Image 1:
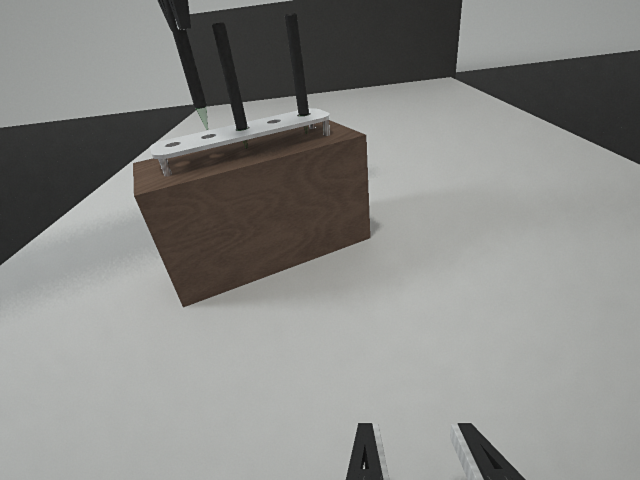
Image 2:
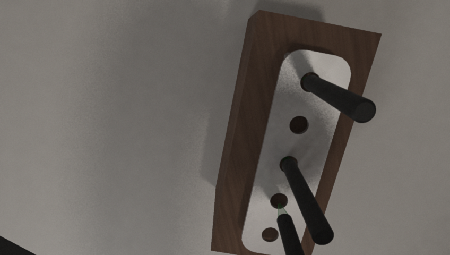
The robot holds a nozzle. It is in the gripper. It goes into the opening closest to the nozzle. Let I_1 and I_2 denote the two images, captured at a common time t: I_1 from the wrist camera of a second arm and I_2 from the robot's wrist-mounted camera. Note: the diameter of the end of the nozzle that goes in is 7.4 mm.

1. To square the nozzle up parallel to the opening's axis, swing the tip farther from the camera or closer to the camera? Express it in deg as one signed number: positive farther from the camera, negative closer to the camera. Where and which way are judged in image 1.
0.0

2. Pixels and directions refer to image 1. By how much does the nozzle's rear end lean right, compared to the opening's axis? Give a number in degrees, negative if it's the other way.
0.0

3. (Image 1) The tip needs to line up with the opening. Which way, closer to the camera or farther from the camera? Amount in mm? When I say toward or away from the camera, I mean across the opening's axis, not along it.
Closer, 0.7 mm
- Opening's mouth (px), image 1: (208, 136)
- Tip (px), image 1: (207, 129)
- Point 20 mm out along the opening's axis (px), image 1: (200, 107)
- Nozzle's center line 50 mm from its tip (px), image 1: (184, 49)
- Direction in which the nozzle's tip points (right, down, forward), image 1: [0.11, 0.84, 0.54]
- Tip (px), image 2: (279, 204)
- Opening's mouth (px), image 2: (279, 201)
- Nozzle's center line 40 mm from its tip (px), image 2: (293, 250)
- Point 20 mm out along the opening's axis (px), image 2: (285, 220)
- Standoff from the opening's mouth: 4.5 mm
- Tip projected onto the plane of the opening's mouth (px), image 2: (278, 200)
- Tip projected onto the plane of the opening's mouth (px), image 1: (209, 136)
